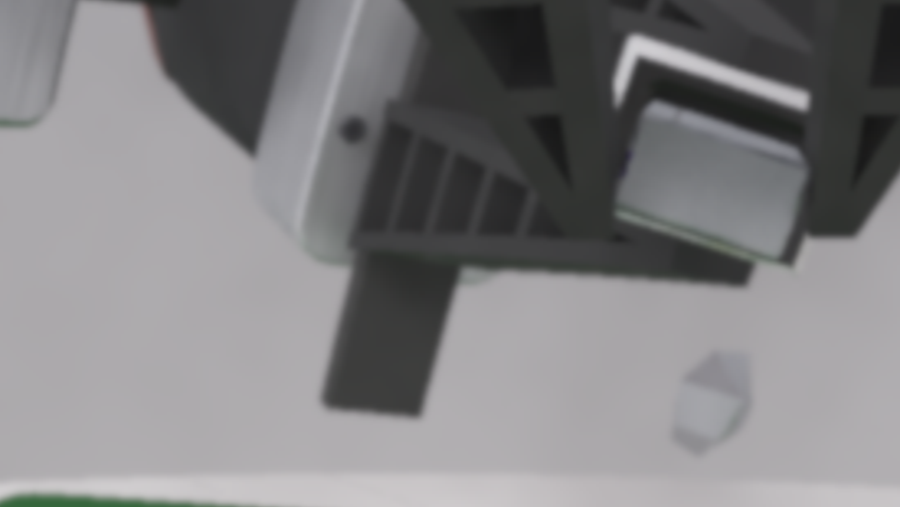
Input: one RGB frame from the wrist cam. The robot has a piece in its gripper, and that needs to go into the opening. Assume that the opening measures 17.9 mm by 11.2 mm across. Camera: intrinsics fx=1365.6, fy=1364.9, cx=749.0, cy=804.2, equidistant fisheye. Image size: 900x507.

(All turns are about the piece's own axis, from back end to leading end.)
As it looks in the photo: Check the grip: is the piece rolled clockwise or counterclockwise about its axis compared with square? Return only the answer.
clockwise
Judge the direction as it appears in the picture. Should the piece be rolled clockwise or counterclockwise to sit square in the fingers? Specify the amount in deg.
19° counterclockwise
